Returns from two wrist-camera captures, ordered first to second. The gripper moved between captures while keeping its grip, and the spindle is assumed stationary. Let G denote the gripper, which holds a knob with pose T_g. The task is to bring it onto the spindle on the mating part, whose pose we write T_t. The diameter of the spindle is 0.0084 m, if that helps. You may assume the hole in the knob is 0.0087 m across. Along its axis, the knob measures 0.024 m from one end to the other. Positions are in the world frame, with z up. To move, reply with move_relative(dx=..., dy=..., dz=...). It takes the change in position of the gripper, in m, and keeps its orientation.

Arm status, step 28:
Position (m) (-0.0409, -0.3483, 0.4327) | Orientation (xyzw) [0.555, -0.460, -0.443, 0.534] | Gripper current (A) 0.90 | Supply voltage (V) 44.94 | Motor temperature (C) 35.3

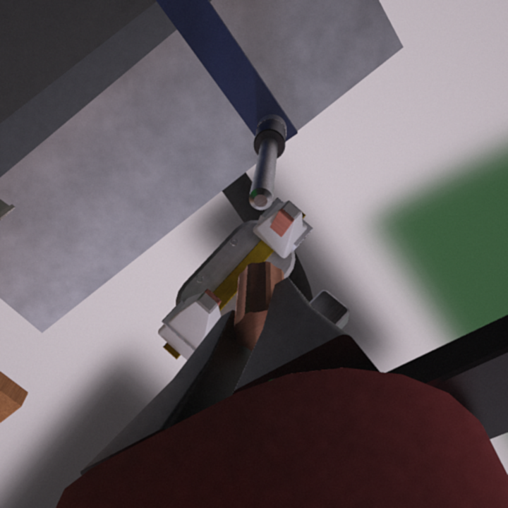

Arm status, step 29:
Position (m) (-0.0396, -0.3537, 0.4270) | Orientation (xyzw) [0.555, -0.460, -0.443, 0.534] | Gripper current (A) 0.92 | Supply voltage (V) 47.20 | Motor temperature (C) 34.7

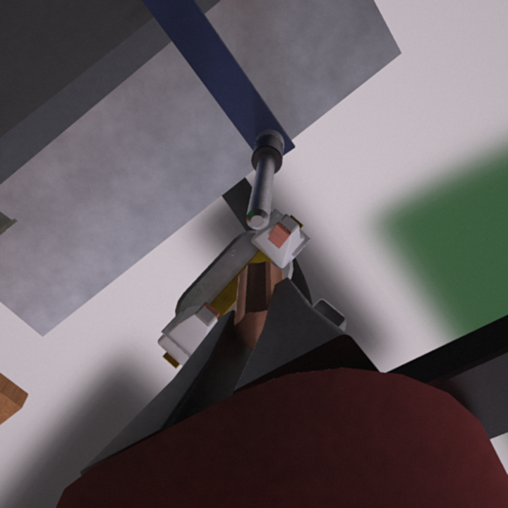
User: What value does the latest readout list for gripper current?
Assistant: 0.92 A
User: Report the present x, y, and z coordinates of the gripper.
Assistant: (-0.0396, -0.3537, 0.4270)
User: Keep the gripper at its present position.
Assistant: move_relative(dx=0.0000, dy=0.0000, dz=0.0000)
